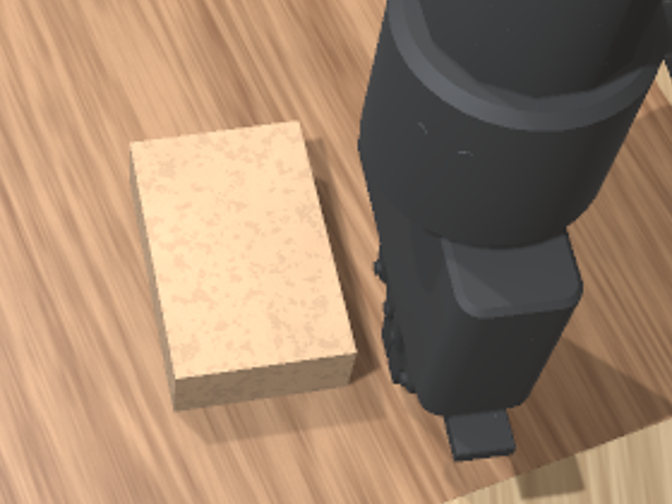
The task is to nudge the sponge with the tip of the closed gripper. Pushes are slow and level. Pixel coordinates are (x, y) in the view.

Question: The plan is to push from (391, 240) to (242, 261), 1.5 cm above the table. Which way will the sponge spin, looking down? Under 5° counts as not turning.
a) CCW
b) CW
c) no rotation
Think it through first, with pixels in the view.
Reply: In the view, it goes mostly left.
The center of mass is at (237, 263).
The push's line passes through the center of mass.
Pushing left, through the center of mass, slides it with almost no turn.
Answer: c
